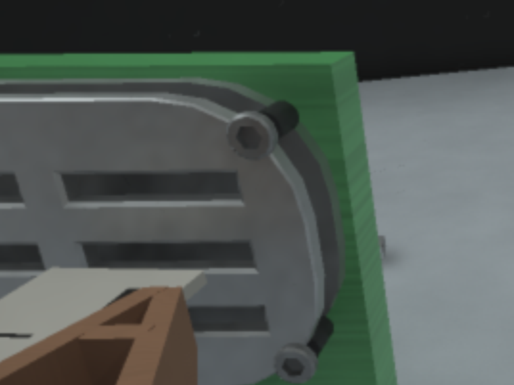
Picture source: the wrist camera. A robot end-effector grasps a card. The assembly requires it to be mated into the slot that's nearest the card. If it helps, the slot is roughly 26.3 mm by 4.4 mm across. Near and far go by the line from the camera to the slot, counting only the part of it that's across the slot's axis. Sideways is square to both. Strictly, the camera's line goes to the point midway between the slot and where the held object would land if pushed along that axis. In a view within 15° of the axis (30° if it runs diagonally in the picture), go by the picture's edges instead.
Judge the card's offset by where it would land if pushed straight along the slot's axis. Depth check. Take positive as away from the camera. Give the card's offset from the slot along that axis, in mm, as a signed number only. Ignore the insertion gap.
+2.3

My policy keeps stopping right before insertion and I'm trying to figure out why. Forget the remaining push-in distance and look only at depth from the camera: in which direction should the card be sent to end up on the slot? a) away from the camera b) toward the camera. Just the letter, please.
b

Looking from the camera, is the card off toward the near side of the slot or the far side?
Far side

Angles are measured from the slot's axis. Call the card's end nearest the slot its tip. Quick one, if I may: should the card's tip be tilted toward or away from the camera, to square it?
Away
